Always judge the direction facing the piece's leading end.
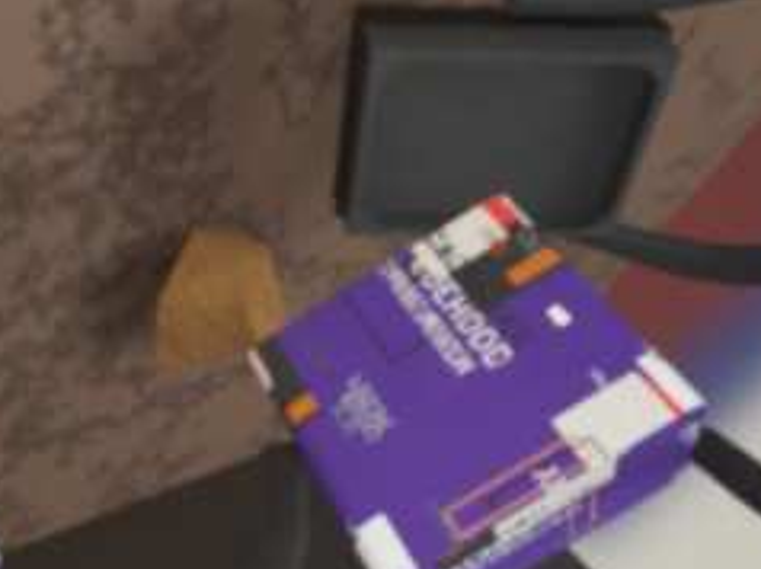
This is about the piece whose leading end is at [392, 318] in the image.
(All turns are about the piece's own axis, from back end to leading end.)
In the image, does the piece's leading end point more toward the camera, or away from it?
away

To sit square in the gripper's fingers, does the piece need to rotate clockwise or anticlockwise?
anticlockwise
